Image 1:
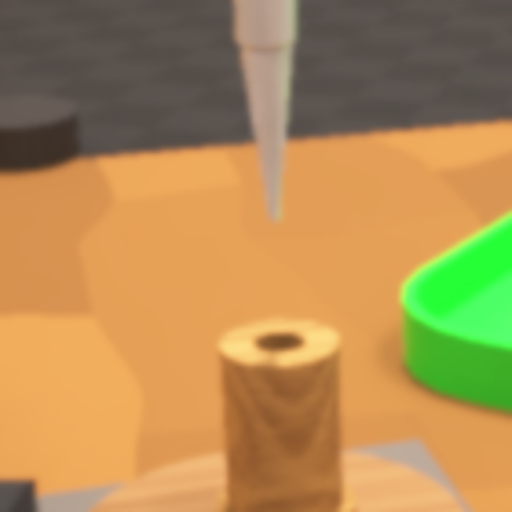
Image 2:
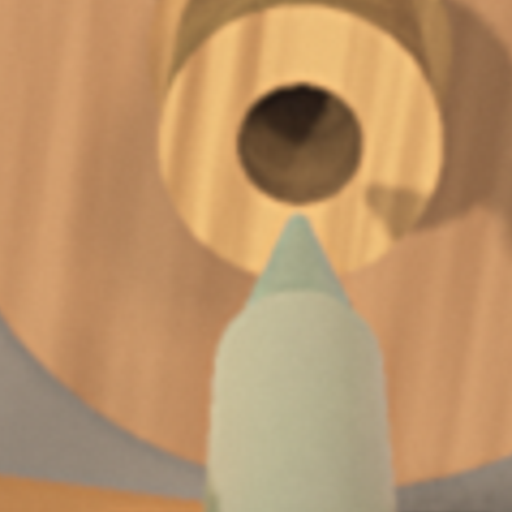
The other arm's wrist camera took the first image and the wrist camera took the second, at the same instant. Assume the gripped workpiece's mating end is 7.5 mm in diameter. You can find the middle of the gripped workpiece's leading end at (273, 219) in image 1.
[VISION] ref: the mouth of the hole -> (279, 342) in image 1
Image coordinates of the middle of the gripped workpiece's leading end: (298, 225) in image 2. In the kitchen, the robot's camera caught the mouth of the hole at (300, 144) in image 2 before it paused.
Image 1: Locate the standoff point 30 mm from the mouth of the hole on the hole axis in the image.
(271, 156)
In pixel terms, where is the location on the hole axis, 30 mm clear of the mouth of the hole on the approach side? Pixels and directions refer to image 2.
(301, 271)
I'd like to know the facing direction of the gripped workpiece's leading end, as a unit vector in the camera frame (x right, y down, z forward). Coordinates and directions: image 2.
[-0.01, -0.26, 0.96]
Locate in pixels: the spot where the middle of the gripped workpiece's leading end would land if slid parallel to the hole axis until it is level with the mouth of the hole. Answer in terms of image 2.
(297, 144)
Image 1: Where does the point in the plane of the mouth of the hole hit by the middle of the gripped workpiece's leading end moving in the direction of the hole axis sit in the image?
(279, 341)
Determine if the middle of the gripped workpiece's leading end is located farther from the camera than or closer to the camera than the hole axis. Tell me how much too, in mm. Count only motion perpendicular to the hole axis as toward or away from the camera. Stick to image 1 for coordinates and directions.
farther, 0.2 mm
